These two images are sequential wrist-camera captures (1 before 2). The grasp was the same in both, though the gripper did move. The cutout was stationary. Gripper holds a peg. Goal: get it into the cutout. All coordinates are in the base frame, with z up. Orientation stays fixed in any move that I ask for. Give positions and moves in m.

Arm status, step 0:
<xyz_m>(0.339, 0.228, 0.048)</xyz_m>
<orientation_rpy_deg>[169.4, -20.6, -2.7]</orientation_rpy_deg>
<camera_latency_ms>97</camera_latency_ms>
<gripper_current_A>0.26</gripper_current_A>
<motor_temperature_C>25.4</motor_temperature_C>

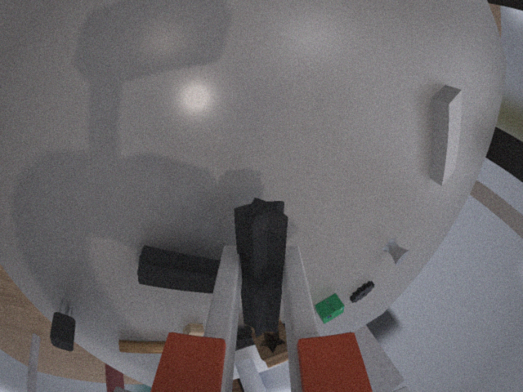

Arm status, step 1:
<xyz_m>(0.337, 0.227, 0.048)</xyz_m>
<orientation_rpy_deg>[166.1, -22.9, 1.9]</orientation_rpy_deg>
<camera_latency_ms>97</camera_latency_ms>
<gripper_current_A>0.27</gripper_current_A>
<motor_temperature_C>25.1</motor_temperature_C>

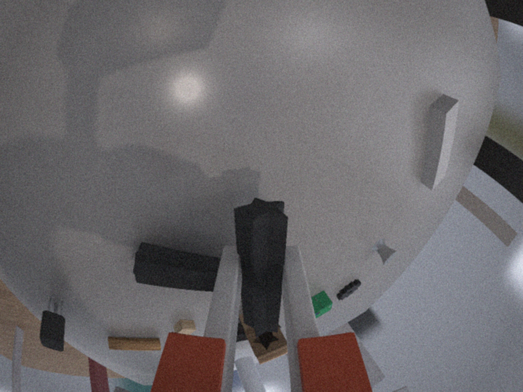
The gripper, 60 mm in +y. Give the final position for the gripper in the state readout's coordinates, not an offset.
(0.337, 0.287, 0.048)
